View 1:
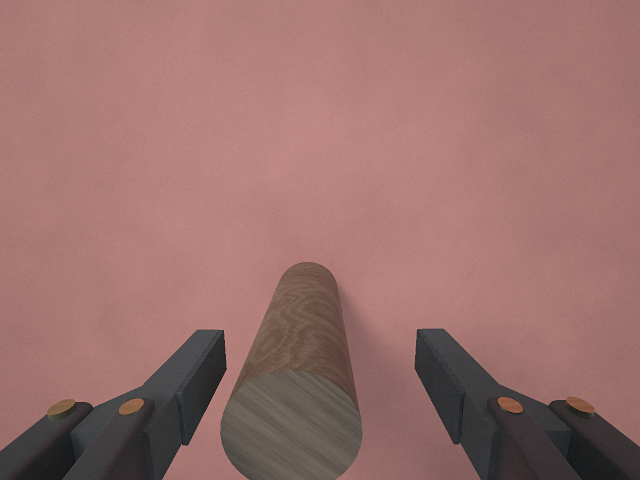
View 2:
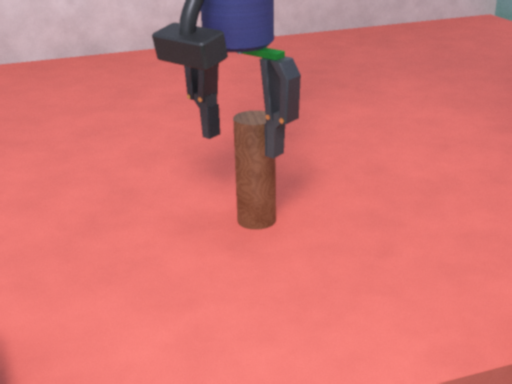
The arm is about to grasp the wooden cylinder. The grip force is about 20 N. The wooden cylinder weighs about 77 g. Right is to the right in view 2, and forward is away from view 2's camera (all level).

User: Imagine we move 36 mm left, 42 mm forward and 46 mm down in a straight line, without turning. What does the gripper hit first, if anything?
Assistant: The wooden cylinder
